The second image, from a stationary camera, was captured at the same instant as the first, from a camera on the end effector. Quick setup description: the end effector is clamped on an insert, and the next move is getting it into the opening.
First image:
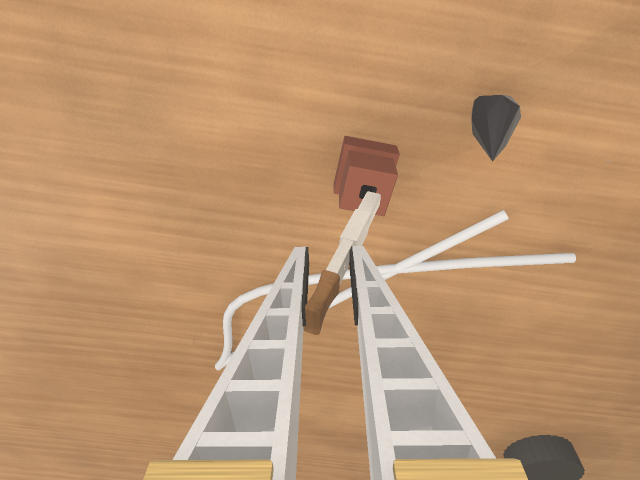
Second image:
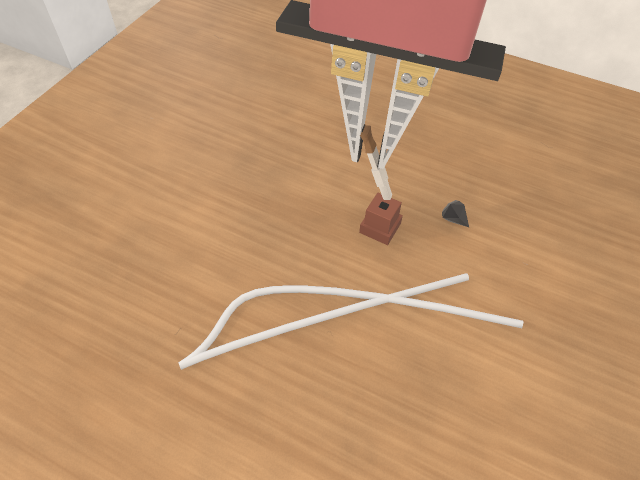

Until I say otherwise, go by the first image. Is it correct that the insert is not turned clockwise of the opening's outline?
Yes
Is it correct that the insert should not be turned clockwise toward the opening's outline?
No
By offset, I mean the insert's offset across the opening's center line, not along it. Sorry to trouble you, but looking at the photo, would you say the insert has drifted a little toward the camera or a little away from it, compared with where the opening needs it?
toward
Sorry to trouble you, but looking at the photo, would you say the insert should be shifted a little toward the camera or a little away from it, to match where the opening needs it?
away
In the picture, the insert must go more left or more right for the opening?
More left
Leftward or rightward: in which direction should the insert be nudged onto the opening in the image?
Leftward
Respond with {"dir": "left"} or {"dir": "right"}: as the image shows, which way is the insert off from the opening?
{"dir": "right"}
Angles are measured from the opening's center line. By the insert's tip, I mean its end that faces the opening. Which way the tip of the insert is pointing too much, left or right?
It points too much to the right.
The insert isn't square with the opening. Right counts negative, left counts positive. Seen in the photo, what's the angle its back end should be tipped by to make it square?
-19°
